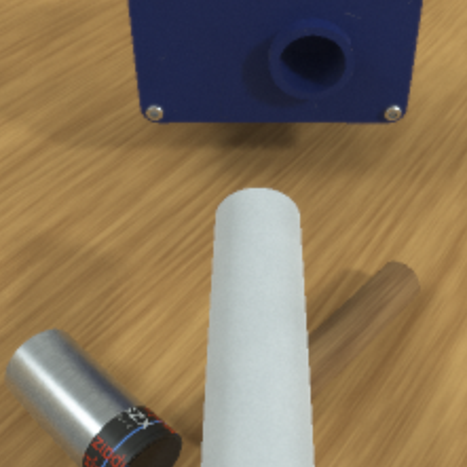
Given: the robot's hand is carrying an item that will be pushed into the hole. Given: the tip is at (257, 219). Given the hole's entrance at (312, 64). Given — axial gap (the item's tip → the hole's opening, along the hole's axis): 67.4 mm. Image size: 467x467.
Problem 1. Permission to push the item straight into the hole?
Not yet. Move the item 19 mm right and 6 mm towards the camera. Then slide it straight in.
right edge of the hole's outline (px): (345, 62)
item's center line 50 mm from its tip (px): (257, 377)
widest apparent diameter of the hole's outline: 67 px
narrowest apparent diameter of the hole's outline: 57 px
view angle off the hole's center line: 31.8 degrees
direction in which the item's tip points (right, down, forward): [0.00, -0.63, 0.77]
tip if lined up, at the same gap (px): (328, 199)
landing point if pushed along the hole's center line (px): (257, 82)
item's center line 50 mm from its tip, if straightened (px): (257, 377)
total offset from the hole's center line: 20 mm
